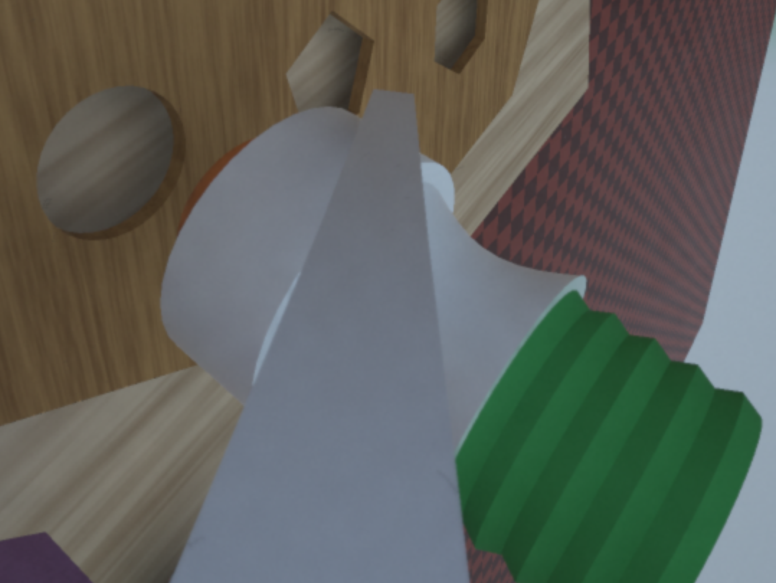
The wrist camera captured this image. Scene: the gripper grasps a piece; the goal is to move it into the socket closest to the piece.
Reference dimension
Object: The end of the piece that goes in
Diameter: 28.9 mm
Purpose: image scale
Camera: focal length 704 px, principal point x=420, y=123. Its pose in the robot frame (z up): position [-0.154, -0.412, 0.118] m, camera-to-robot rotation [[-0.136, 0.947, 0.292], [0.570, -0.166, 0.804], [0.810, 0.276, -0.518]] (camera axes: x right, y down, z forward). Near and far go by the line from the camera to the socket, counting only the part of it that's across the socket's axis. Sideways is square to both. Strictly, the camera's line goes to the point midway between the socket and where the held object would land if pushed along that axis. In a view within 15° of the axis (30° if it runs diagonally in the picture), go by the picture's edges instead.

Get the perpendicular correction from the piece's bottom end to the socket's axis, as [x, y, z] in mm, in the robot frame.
[-3.5, -11.0, 0.0]

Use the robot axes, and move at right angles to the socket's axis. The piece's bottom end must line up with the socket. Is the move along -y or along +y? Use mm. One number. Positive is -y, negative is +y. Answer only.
11.0

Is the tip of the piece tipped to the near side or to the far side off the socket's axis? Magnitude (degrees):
Near side, 8°

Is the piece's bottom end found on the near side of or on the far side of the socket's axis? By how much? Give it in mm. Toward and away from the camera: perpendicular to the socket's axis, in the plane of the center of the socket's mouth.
Far side, 11.0 mm

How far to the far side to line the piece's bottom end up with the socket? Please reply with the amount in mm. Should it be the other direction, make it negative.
-11.0

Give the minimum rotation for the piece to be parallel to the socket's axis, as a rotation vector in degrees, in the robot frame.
[2, -11, 0]

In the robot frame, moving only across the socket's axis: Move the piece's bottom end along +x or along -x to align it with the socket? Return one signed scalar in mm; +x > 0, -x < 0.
-3.5

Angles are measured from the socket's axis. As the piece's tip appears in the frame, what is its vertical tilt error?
Tip tilted up

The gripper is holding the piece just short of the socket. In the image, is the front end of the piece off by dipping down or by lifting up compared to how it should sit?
up

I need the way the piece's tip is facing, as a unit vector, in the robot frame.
[-0.19, -0.03, -0.98]
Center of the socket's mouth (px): x=117, y=164
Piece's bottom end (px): x=241, y=204
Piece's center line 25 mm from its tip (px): x=344, y=278
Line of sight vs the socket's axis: 39°
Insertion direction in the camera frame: [-0.81, -0.28, 0.52]
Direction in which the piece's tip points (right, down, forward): [-0.79, -0.44, 0.43]
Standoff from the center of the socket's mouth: 20.6 mm
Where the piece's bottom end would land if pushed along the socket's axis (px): x=169, y=168
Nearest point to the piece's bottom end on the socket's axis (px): x=191, y=202
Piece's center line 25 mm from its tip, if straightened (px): x=346, y=256
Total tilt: 11°
